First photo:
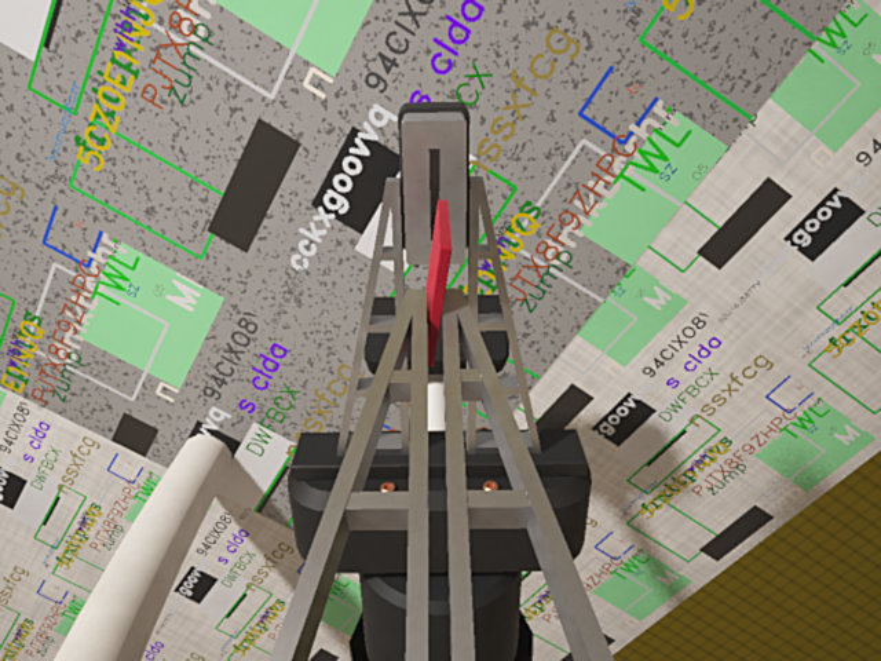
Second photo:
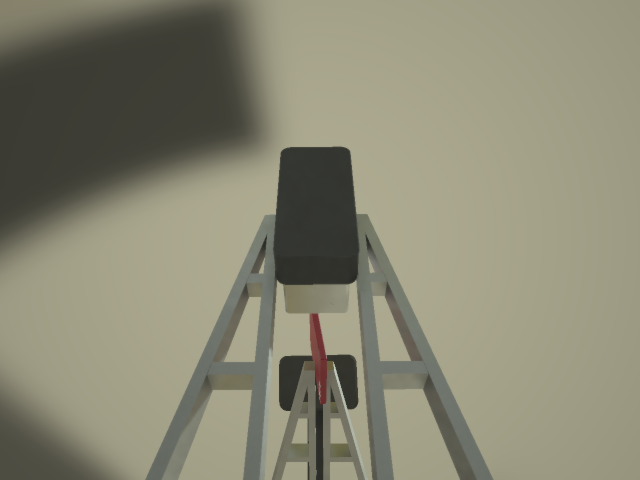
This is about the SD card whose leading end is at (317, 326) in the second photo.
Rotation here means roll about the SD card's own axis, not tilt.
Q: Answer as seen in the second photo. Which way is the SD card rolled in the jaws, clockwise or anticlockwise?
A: anticlockwise
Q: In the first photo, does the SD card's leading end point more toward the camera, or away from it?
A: away
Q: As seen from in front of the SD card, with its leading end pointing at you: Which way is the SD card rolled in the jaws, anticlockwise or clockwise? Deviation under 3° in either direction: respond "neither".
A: anticlockwise
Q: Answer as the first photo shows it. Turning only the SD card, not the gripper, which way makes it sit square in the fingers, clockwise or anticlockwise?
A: anticlockwise
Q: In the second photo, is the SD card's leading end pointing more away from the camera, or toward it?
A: toward
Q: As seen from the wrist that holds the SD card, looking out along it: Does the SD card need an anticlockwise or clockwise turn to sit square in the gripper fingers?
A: anticlockwise
